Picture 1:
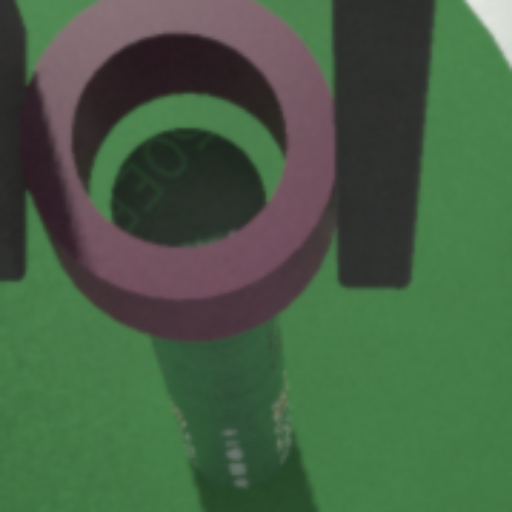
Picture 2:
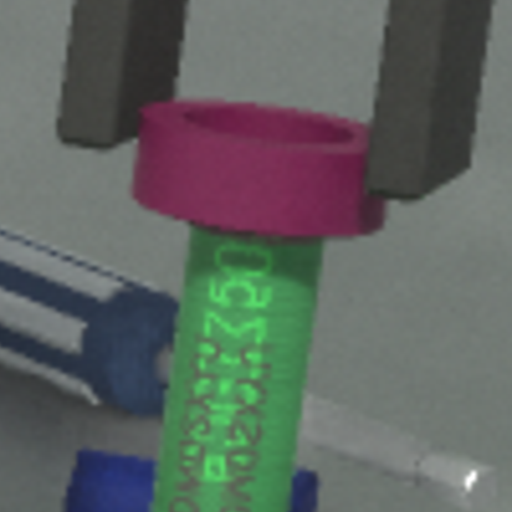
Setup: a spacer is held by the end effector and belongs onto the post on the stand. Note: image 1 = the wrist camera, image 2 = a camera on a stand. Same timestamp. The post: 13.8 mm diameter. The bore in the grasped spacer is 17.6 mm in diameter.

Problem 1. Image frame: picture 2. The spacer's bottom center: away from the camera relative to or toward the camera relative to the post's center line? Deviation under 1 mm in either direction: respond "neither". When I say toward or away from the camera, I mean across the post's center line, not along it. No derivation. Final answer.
neither
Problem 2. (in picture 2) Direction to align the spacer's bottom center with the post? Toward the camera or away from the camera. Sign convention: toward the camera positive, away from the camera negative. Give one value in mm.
0.1
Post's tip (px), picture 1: (188, 205)
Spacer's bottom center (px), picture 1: (190, 194)
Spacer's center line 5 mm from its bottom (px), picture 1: (184, 164)
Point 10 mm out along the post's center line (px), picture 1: (175, 145)
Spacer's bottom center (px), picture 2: (257, 211)
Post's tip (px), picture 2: (258, 230)
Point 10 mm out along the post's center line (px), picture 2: (271, 134)
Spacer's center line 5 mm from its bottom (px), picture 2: (264, 162)
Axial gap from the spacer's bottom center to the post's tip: 2.0 mm
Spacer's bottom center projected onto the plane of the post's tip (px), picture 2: (254, 230)
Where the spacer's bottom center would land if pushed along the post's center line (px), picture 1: (193, 206)
